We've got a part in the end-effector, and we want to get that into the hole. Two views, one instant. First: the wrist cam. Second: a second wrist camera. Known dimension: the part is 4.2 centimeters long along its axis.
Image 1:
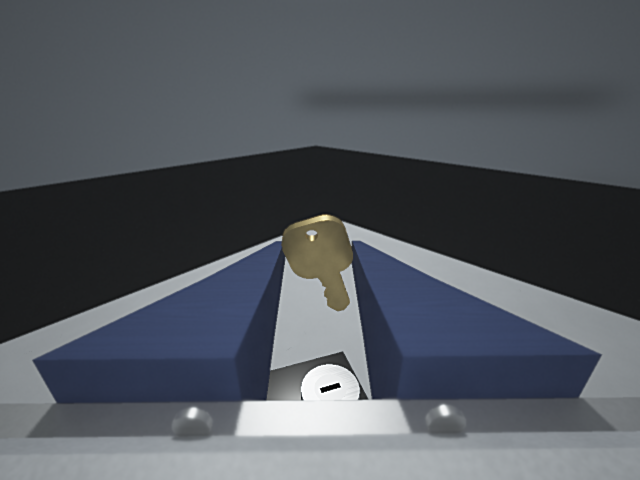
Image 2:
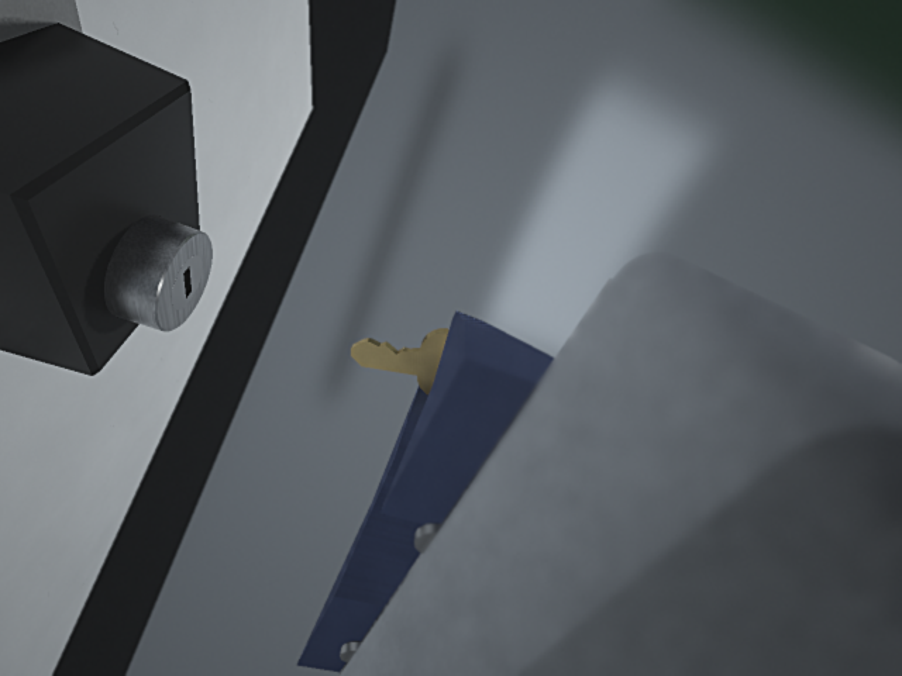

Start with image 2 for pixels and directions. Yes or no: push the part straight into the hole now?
No. Swing the part's rear end 9° toward the bottom of the picture and 17° to the far side, pivoting on its leading end. Turn it 18° counterclockwise, as seen from its rear end. Shift the part 2.9 mm toward the top of the picture and 2.2 mm to the near side. Then push it straight in.
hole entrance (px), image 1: (330, 387)
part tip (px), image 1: (340, 308)
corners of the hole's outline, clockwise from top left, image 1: (319, 388), (339, 382), (341, 387), (321, 393)
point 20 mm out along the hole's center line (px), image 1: (330, 355)
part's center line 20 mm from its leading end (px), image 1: (326, 271)
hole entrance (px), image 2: (187, 282)
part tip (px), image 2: (352, 350)
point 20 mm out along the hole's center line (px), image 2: (265, 309)
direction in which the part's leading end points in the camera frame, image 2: [-0.99, -0.16, 0.05]
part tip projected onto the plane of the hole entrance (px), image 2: (186, 294)
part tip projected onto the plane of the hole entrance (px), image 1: (338, 387)
